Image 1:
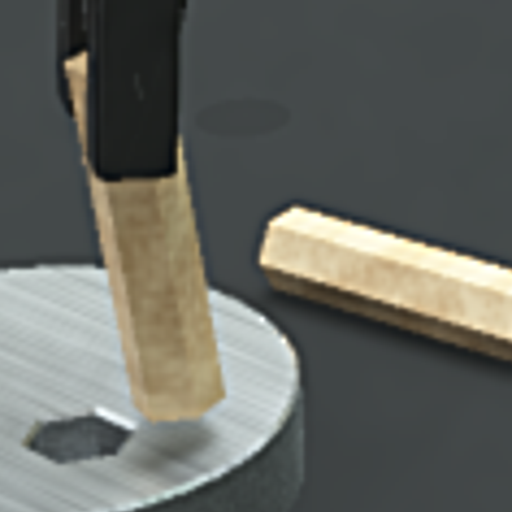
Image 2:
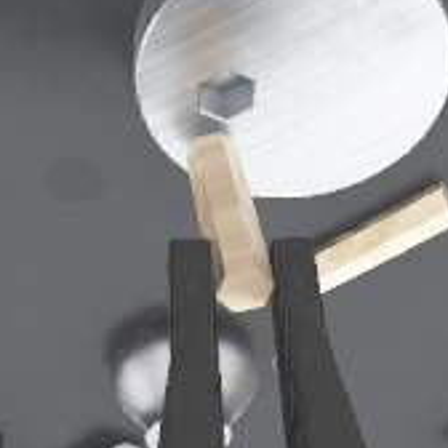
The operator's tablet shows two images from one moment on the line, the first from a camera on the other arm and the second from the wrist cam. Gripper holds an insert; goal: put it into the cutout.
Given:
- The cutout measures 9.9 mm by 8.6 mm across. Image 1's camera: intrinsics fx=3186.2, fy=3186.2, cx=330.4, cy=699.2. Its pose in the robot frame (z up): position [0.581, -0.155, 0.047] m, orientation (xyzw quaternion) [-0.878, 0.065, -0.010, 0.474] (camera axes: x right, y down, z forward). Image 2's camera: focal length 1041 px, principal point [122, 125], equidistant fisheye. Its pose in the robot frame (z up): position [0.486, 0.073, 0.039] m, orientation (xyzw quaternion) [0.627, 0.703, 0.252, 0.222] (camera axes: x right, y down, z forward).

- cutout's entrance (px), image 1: [78, 435]
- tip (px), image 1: [179, 401]
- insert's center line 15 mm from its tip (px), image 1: [150, 248]
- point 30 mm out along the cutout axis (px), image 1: [48, 127]
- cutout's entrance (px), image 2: [227, 97]
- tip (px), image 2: [211, 153]
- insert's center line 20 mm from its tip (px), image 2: [231, 232]
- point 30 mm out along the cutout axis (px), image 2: [244, 231]
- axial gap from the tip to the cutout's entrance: 3.0 mm
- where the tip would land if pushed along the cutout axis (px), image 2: [210, 141]
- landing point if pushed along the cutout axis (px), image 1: [182, 431]

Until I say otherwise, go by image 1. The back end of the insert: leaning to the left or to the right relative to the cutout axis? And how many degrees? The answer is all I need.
6° left

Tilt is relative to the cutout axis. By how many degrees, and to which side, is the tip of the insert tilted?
6° to the right

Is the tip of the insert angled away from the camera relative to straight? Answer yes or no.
no

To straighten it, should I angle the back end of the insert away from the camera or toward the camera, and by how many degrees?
Toward the camera, 3 degrees

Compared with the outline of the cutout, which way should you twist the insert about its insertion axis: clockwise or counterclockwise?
Twist it counterclockwise.

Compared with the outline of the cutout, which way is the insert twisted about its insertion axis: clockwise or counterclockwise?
It's twisted clockwise.

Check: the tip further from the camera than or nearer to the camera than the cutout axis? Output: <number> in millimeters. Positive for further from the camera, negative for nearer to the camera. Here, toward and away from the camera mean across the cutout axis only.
-0.9

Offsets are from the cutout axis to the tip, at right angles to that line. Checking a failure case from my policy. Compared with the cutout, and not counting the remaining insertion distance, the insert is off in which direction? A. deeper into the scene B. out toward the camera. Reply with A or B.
B

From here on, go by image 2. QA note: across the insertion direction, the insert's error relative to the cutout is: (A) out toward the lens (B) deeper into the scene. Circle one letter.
B

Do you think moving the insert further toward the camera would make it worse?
No
